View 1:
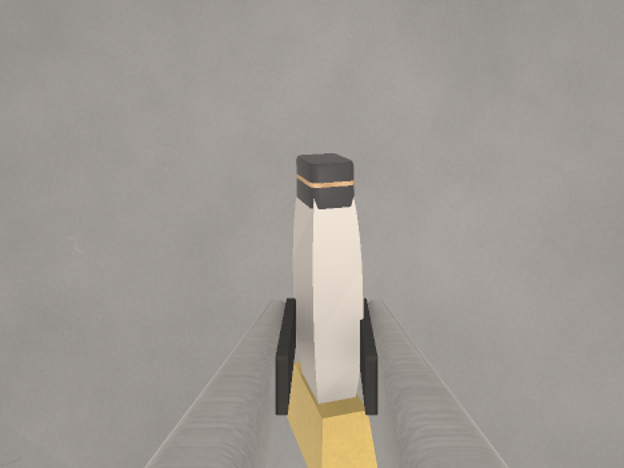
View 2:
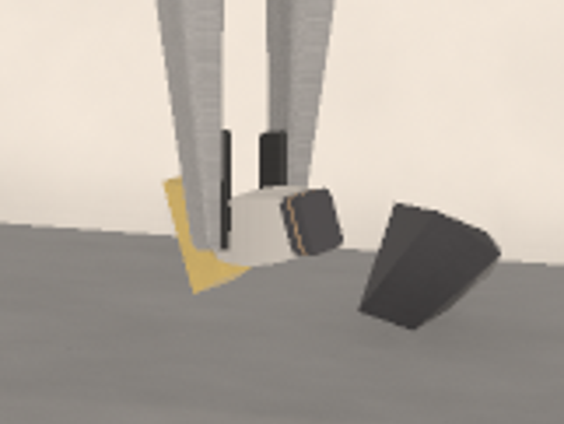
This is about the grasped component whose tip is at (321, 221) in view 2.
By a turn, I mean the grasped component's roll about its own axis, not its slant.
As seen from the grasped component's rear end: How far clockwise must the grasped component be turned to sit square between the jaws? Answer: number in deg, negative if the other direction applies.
-17
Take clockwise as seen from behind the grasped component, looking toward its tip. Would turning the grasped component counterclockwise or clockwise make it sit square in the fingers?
Counterclockwise
